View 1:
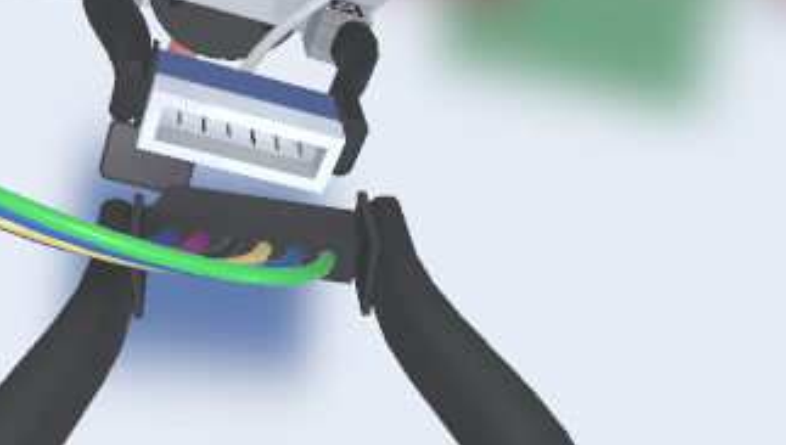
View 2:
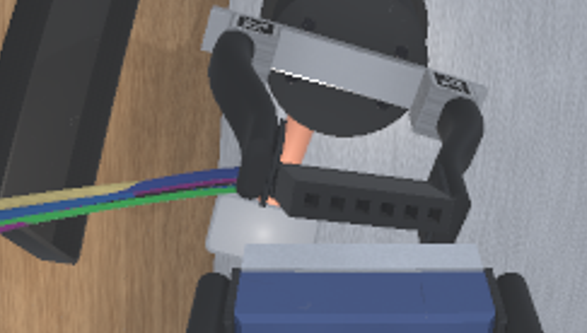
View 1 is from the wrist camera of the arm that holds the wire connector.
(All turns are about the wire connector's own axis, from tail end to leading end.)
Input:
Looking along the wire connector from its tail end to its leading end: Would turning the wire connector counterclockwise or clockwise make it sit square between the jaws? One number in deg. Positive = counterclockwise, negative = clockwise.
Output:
6

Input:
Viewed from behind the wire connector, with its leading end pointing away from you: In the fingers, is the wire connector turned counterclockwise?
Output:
No

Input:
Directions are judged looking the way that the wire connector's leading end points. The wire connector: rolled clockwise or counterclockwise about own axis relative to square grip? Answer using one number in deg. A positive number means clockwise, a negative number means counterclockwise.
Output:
6

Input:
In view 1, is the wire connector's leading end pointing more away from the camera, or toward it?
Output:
Away
